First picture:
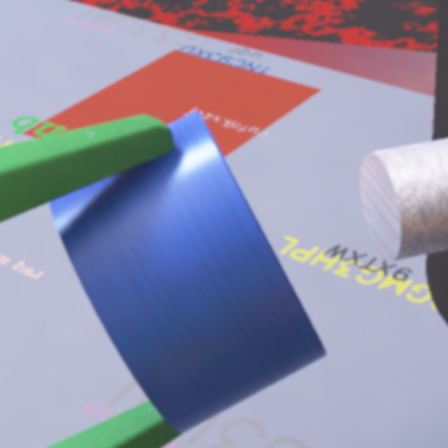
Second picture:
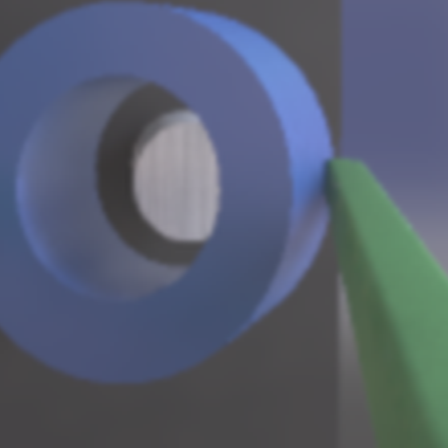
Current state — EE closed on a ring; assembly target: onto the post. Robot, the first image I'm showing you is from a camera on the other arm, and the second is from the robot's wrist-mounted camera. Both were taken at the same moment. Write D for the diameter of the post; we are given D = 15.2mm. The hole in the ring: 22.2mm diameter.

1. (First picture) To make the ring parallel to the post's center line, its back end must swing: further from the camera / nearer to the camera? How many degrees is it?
12.1° nearer
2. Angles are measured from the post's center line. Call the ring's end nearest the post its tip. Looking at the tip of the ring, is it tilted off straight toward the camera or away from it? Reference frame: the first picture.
Toward
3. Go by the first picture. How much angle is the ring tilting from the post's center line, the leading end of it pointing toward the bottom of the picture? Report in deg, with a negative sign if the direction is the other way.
-16.7
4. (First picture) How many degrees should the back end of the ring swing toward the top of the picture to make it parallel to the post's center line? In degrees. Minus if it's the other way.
16.7
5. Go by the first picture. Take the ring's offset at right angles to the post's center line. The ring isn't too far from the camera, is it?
Yes, it is.
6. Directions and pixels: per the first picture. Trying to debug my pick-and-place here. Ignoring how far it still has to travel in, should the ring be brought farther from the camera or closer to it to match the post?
Closer
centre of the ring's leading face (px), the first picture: (263, 233)
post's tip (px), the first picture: (379, 207)
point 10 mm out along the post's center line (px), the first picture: (310, 221)
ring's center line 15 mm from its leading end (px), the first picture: (164, 285)
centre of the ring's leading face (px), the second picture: (180, 169)
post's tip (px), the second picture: (191, 180)
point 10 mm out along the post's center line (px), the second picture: (196, 189)
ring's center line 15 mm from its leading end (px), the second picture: (138, 179)
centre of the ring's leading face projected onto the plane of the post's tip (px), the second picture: (175, 158)
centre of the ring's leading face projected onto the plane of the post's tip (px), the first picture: (371, 211)
